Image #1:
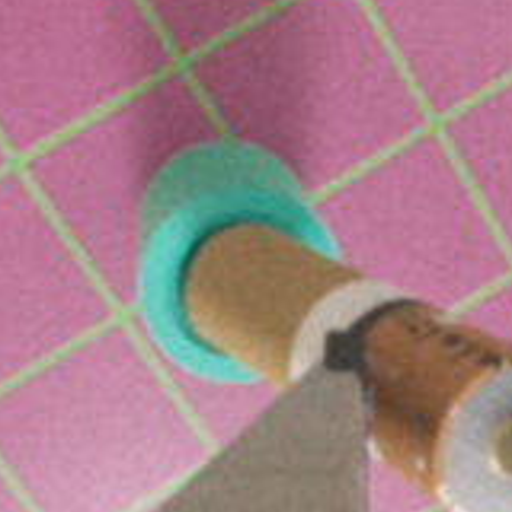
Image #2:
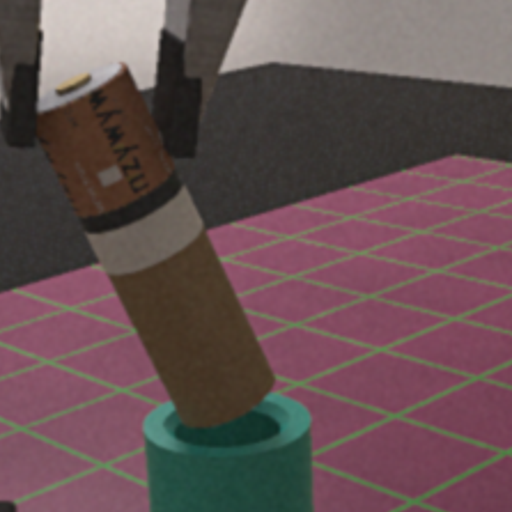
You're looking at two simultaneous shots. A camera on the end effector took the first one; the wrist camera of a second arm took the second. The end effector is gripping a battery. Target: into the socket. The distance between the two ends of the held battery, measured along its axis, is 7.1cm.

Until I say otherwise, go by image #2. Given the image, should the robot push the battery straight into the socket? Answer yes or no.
No. Tilt the battery's tail end 21° right and 4° farther from the camera, pivoting on its tip. Shift the battery 0.5 mm left and 1.7 mm farther from the camera. Then push it straight in.
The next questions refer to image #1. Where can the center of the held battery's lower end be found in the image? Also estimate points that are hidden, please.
(243, 285)
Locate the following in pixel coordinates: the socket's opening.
(242, 285)
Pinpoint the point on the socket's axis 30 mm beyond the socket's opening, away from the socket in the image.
(259, 345)
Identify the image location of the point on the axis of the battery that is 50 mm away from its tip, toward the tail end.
(414, 386)
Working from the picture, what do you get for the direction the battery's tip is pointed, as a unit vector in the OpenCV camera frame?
[-0.51, -0.18, 0.84]
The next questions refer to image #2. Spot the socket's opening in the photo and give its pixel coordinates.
(226, 421)
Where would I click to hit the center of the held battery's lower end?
(228, 398)
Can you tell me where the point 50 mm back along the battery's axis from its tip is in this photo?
(121, 182)
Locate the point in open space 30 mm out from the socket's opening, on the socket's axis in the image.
(219, 281)
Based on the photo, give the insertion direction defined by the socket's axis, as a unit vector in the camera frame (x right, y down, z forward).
[0.06, 0.94, 0.33]
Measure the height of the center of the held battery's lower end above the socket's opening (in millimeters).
5.6 mm
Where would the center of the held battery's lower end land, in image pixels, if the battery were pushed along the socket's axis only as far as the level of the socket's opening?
(229, 424)
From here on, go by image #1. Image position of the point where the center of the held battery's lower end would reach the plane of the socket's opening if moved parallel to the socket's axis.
(241, 275)
